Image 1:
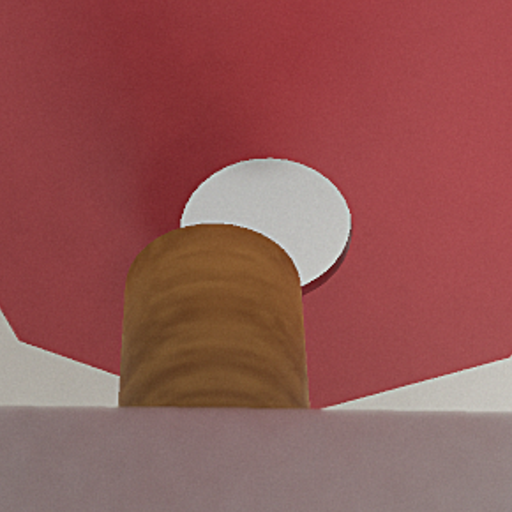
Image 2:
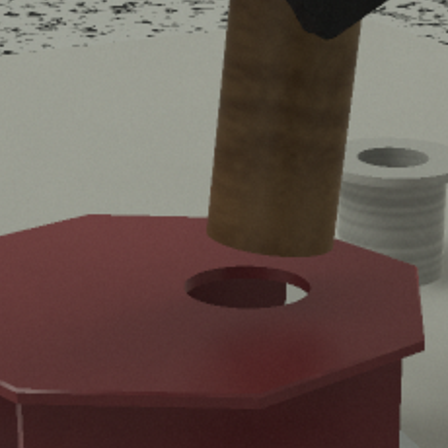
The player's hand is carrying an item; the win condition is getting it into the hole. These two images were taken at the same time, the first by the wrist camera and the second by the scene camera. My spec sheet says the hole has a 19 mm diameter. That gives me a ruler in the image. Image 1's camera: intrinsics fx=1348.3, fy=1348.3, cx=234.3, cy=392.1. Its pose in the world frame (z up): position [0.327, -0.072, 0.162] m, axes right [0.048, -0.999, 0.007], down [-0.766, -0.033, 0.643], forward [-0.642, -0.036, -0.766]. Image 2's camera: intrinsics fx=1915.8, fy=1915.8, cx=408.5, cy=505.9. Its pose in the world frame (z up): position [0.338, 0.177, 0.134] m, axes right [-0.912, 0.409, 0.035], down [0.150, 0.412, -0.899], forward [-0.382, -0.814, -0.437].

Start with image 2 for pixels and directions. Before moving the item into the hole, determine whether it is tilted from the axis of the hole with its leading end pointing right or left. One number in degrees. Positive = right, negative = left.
-6

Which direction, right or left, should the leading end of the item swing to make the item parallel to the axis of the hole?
Right

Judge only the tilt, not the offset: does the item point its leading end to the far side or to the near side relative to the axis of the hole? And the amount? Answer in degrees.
3 degrees to the near side

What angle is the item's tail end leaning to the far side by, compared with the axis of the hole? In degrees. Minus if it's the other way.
+3

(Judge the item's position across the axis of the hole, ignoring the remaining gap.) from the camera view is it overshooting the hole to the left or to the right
to the right

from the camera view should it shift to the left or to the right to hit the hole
to the left

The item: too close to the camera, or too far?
Too close
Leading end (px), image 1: (213, 291)
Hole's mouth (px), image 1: (266, 233)
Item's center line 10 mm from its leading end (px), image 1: (213, 358)
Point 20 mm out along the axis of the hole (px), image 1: (270, 345)
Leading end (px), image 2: (270, 238)
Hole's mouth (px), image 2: (247, 286)
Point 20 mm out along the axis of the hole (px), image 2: (247, 156)
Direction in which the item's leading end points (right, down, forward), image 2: [-0.14, 0.92, 0.38]
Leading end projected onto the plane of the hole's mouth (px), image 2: (269, 298)
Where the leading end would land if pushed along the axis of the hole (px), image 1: (213, 243)

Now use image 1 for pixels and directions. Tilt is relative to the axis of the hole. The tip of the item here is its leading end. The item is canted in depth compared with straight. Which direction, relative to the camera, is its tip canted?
Toward the camera

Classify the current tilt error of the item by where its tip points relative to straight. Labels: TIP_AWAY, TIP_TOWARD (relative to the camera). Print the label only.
TIP_TOWARD
